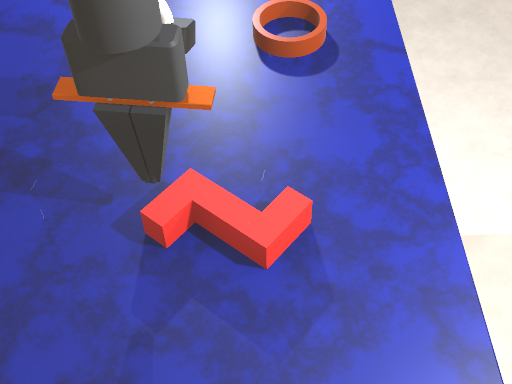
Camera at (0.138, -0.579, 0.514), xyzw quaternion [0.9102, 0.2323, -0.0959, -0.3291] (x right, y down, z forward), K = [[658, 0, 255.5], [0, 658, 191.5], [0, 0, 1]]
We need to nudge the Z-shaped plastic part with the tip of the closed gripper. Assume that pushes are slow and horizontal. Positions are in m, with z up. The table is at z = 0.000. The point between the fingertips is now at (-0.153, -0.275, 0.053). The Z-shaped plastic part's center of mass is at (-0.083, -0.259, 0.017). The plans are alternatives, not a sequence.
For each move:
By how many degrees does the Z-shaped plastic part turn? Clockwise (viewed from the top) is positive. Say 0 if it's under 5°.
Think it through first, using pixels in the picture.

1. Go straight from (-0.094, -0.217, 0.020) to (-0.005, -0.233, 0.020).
Center of mass: (227, 217)
Path: (239, 182) to (313, 227)
Looking along the push, its line passes 0.039 m left of the center of mass.
Pushing on the left turns it clockwise.
Answer: 23

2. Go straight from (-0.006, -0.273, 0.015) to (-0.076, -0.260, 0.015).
Center of mass: (227, 217)
Path: (293, 261) to (233, 222)
The line of the push goes through the center of mass.
That leaves almost no lever to turn it.
Answer: 0

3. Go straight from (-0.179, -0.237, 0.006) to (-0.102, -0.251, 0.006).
Center of mass: (227, 217)
Path: (158, 174) to (215, 211)
Looking along the push, its line passes 0.004 m left of the center of mass.
That leaves almost no lever to turn it.
Answer: 0
